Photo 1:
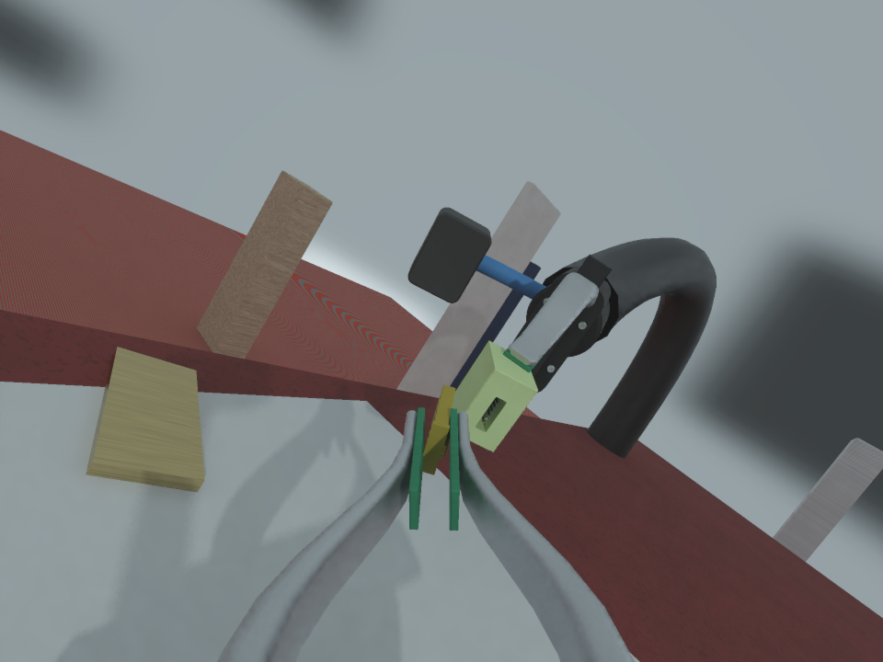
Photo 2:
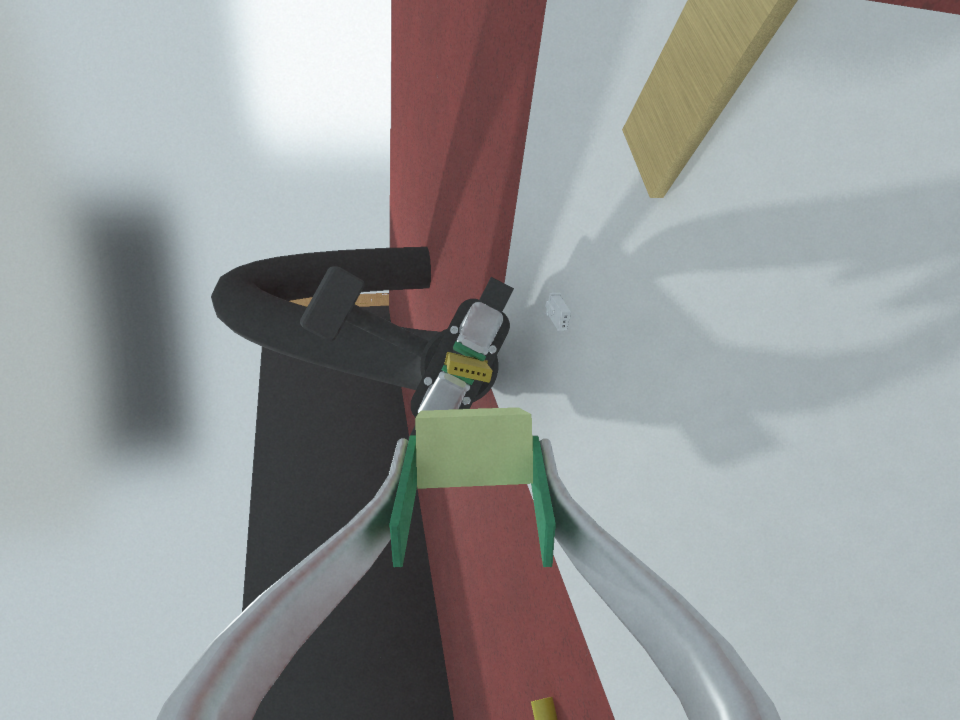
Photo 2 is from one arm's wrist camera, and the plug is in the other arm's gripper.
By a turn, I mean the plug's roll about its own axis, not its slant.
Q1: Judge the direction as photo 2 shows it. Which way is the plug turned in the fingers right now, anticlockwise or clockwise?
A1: anticlockwise
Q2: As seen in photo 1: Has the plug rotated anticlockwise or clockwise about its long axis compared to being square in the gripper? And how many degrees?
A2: clockwise, 15°
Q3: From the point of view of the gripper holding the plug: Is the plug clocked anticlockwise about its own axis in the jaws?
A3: no
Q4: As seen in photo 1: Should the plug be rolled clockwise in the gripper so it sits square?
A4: no
